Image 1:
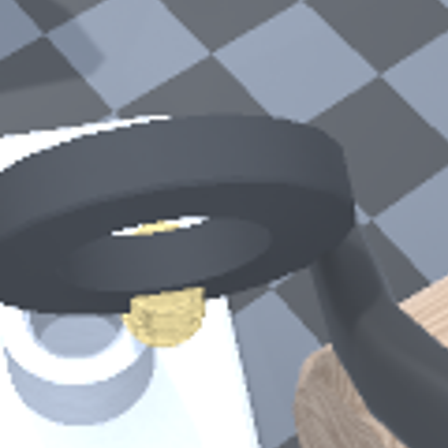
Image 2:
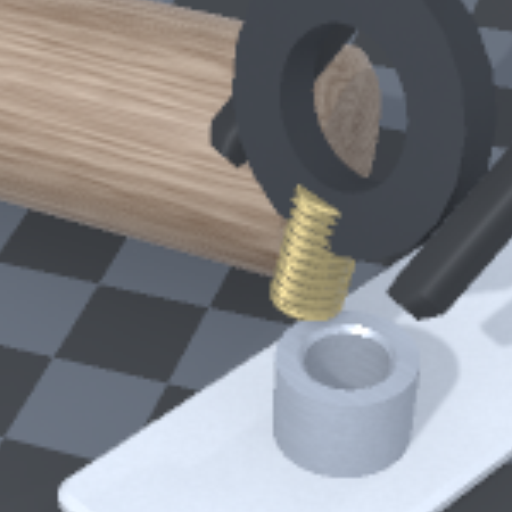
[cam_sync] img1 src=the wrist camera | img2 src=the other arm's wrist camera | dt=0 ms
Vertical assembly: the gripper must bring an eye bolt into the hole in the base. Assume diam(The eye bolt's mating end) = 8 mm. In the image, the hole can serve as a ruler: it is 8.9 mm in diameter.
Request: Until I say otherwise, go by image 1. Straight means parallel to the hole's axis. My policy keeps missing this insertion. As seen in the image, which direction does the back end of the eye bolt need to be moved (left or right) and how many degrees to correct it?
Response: Right, 2 degrees
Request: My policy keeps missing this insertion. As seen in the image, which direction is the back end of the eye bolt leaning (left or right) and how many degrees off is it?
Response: Left, 2 degrees
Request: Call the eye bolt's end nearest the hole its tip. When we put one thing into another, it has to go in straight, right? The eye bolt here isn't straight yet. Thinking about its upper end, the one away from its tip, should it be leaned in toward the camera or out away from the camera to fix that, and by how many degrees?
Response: Out away from the camera, 11 degrees.
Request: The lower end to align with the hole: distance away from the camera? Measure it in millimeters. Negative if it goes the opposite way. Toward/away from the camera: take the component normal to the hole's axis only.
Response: 1
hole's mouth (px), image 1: (76, 311)
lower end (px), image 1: (163, 308)
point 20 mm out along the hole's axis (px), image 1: (66, 198)
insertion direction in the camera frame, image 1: [0.02, 0.53, 0.85]
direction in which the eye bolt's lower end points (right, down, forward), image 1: [0.05, 0.35, 0.93]
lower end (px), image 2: (305, 301)
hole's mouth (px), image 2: (347, 356)
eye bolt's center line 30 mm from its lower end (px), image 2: (376, 36)
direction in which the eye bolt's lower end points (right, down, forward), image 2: [-0.13, 0.72, 0.68]
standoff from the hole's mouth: 2 mm
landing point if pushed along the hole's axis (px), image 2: (305, 313)
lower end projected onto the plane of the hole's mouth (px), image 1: (163, 316)
